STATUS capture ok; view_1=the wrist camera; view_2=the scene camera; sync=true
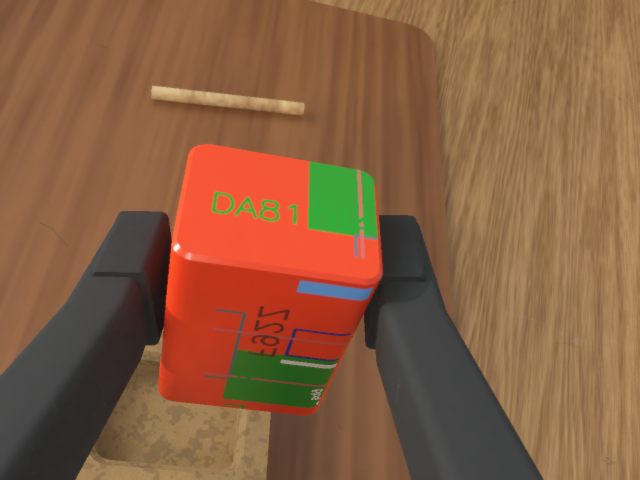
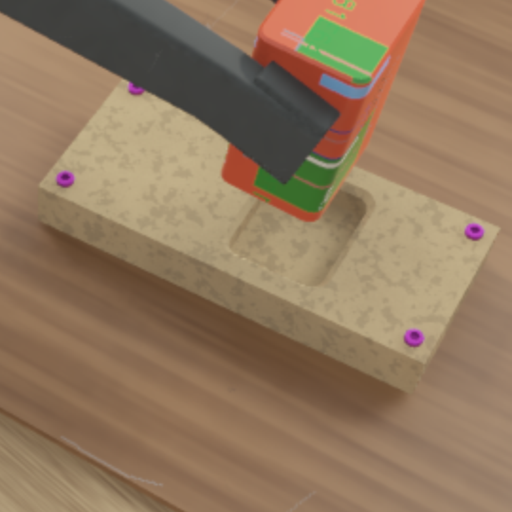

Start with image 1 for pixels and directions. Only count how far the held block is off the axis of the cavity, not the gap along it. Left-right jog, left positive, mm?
14 mm
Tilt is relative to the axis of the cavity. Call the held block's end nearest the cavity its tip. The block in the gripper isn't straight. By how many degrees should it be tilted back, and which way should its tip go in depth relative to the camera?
4°, tip away from the camera
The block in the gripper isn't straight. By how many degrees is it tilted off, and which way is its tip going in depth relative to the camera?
4°, tip toward the camera
